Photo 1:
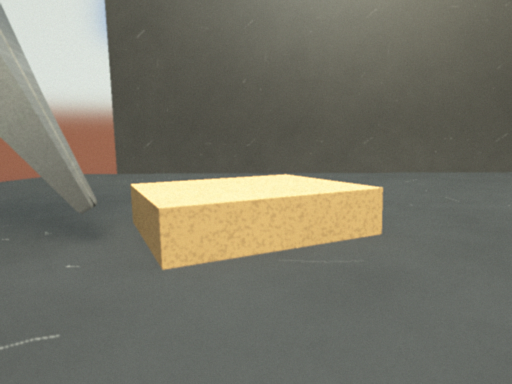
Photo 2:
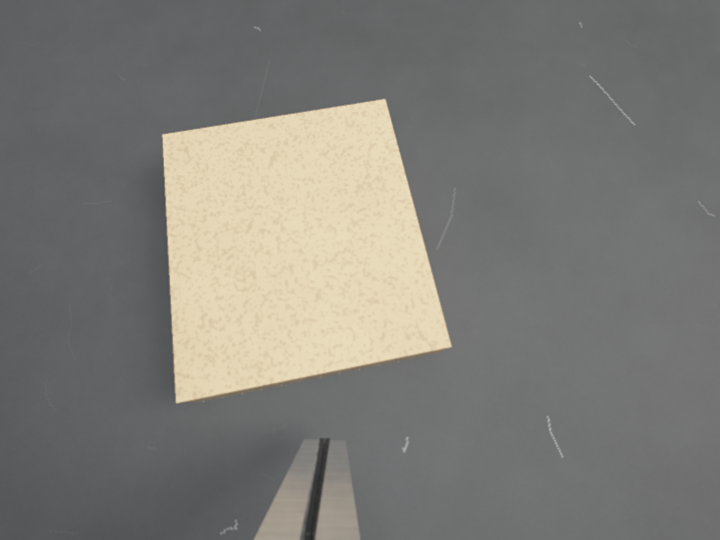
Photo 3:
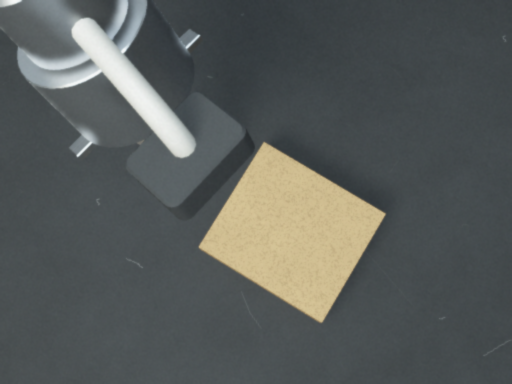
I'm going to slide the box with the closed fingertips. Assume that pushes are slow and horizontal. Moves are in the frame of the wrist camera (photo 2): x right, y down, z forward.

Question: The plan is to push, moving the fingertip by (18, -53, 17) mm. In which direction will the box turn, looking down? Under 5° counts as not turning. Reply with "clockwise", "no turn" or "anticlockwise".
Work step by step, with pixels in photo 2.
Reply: The push goes from (325, 444) to (378, 277).
In photo 2, it goes mostly up.
The center of mass is at (298, 242). Projected to the push's height, it's at (296, 237).
The push's line passes right of the center of mass.
Pushing up, right of the center of mass, turns it counterclockwise.
Answer: anticlockwise
